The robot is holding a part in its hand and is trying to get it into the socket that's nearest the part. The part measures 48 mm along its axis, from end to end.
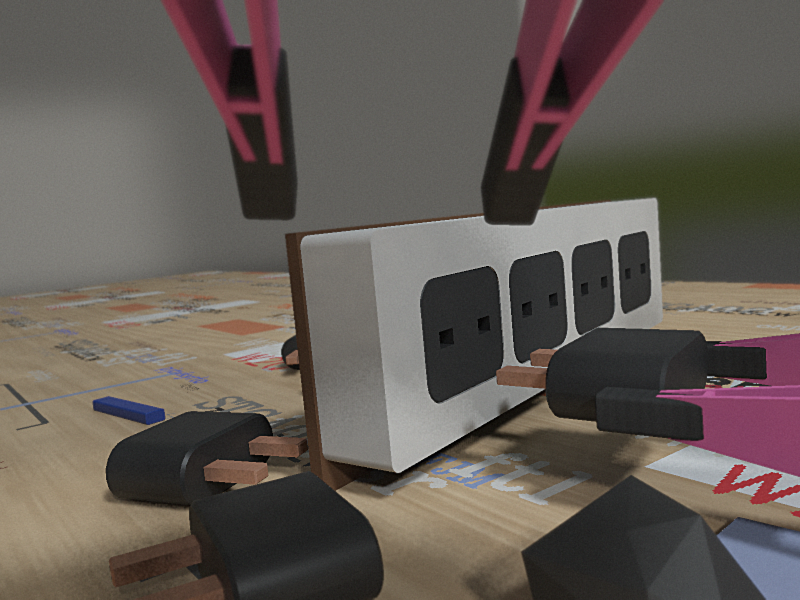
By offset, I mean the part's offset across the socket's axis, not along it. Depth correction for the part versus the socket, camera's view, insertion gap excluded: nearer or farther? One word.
nearer
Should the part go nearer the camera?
Yes
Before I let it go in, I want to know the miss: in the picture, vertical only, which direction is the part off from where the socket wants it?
Down
